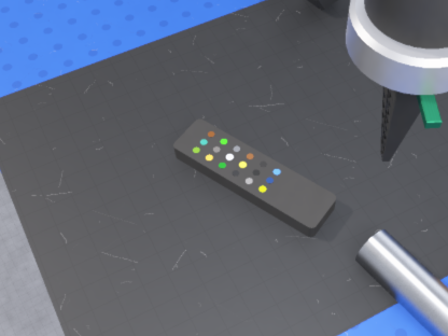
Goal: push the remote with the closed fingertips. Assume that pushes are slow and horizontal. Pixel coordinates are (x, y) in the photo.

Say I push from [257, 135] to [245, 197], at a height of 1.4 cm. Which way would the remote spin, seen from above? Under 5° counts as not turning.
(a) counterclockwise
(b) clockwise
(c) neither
a
